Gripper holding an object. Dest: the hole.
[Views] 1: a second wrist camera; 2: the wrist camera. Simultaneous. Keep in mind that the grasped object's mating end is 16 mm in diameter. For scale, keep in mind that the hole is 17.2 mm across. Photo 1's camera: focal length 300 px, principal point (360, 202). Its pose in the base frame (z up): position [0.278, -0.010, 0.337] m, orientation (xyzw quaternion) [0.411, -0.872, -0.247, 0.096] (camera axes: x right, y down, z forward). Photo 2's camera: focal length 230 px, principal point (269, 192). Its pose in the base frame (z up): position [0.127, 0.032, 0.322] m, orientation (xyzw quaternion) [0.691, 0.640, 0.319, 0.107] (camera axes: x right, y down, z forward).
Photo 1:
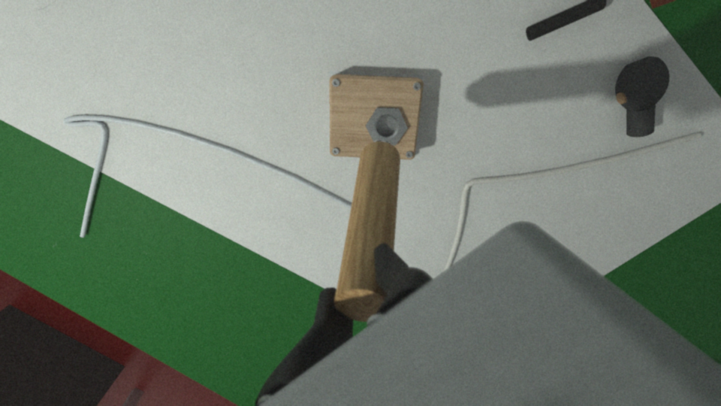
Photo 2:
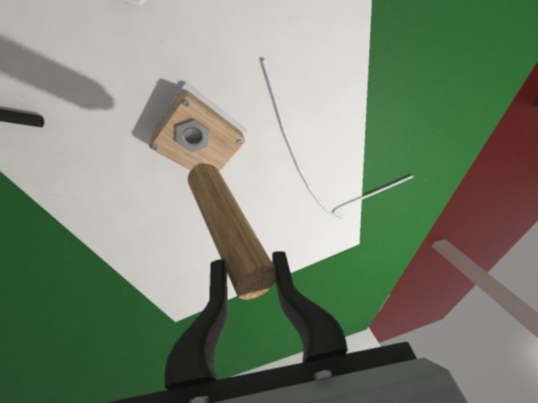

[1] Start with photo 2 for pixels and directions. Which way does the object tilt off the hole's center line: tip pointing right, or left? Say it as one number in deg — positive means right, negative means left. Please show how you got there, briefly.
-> Tip at (201, 171)
50 mm back along its center line: (217, 204)
If it were straight, that would be at (202, 215)
The difference has a component of 14.9 px right
At about 1.63 px/mm, that's 14.9 / 1.63 = 9.1 mm
Its back end leans asin(9.1 / 50) = 10° that way, so its tip points left
=> -10

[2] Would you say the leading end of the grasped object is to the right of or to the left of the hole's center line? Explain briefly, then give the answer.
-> Tip at (201, 171), hole at (193, 136)
Gap along the axis ≈ 60.6 mm
Pushed straight in, it lands at (199, 138)
Its miss has a component of 6.8 px right
Scale that way ≈ 1.06 px/mm
Offset = 6.8 / 1.06 = 6.4 mm
=> Right

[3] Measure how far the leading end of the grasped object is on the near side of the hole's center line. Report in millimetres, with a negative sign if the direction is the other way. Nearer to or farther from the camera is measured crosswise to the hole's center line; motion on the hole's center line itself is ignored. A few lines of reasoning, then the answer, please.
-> Tip at (201, 171), hole at (193, 136)
Gap along the axis ≈ 60.6 mm
Pushed straight in, it lands at (199, 138)
Its miss has a component of 1.1 px to the far side
Scale that way ≈ 0.94 px/mm
Offset = 1.1 / 0.94 = 1.2 mm
=> -1.2

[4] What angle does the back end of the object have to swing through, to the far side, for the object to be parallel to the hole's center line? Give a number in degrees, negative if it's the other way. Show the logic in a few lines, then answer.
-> Tip at (201, 171)
50 mm back along its center line: (217, 204)
If it were straight, that would be at (202, 215)
The difference has a component of 8.3 px to the near side
At about 1.17 px/mm, that's 8.3 / 1.17 = 7.1 mm
Its back end leans asin(7.1 / 50) = 8° that way, so its tip points to the far side
=> 8

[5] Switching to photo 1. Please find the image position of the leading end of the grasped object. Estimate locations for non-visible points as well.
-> (381, 150)

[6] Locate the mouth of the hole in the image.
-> (386, 127)

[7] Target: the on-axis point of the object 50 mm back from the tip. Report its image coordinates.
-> (375, 196)

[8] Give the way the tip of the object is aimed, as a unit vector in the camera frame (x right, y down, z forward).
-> [0.11, -0.61, 0.78]

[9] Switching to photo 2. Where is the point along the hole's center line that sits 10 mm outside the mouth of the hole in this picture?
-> (192, 141)

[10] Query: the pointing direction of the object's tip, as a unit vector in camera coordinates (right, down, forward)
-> [-0.44, -0.49, 0.76]

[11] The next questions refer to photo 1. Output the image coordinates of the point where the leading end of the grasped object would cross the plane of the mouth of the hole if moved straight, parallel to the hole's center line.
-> (379, 129)

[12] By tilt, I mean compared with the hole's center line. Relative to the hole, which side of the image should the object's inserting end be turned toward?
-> Left

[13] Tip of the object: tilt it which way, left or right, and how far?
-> 5° to the left

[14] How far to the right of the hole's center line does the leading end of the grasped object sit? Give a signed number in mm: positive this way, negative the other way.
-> -6.1

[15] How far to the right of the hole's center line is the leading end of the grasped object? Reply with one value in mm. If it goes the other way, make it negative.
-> -6.1
